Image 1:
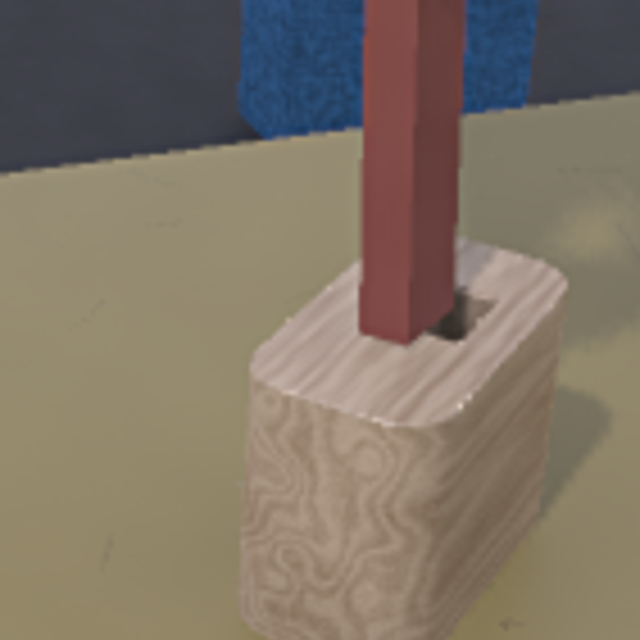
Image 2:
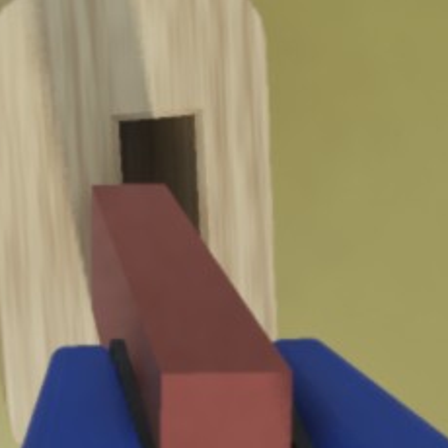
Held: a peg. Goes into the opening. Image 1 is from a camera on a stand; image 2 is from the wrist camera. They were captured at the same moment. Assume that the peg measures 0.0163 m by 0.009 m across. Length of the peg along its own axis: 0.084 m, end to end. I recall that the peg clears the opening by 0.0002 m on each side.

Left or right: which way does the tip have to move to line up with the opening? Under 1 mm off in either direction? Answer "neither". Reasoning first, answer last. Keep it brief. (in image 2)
Tip at (127, 248), opening at (161, 185)
Gap along the axis ≈ 0.4 mm
Pushed straight in, it lands at (127, 247)
Its miss has a component of 31.6 px left
Scale that way ≈ 7.94 px/mm
Offset = 31.6 / 7.94 = 4.0 mm
So: Right
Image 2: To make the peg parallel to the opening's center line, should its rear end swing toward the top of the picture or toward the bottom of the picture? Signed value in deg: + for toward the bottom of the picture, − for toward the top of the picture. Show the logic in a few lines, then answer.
Tip at (127, 248)
50 mm back along its center line: (171, 355)
If it were straight, that would be at (205, 354)
The difference has a component of 1.4 px toward the bottom of the picture
At about 10.35 px/mm, that's 1.4 / 10.35 = 0.1 mm
Its rear end leans asin(0.1 / 50) = 0° that way
So: 0
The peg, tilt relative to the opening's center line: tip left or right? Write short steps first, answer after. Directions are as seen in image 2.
Tip at (127, 248)
50 mm back along its center line: (171, 355)
If it were straight, that would be at (205, 354)
The difference has a component of 33.0 px left
At about 10.73 px/mm, that's 33.0 / 10.73 = 3.1 mm
Its rear end leans asin(3.1 / 50) = 4° that way, so its tip points right
So: Right
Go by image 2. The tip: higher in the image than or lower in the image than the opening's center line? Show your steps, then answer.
Tip at (127, 248), opening at (161, 185)
Gap along the axis ≈ 0.4 mm
Pushed straight in, it lands at (127, 247)
Its miss has a component of 62.4 px toward the bottom of the picture
Scale that way ≈ 7.83 px/mm
Offset = 62.4 / 7.83 = 8.0 mm
So: Lower
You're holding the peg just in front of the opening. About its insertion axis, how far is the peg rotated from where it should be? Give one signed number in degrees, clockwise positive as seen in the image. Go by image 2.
+3°
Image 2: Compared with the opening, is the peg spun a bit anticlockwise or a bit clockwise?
clockwise
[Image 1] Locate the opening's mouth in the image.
(451, 311)
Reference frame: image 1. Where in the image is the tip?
(407, 320)
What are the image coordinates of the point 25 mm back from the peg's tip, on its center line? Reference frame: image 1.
(411, 181)
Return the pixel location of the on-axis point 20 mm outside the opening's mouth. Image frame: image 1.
(462, 204)
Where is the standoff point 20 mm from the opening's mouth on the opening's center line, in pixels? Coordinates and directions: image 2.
(190, 213)
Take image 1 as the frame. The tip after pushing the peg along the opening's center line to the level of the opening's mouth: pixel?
(406, 322)
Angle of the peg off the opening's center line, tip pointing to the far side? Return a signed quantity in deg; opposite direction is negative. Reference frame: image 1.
-1
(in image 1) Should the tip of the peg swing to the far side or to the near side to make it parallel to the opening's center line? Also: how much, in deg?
Far side, 1 degree
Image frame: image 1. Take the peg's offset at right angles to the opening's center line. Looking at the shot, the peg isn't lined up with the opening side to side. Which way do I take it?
Right
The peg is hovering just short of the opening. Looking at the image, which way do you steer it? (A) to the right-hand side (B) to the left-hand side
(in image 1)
A
